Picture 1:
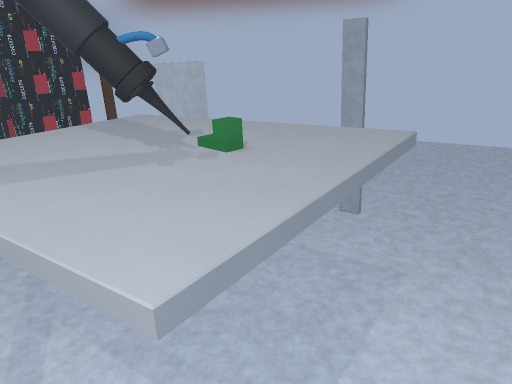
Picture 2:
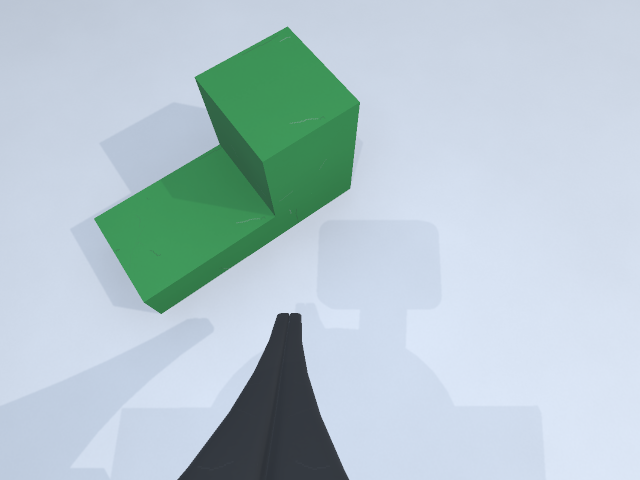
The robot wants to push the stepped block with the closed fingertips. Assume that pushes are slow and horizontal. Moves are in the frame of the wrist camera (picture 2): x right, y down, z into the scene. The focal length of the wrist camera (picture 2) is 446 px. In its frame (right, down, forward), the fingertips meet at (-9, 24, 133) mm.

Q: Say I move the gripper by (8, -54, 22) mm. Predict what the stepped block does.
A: It slides, and turns counterclockwise by about 10° (seen from above).
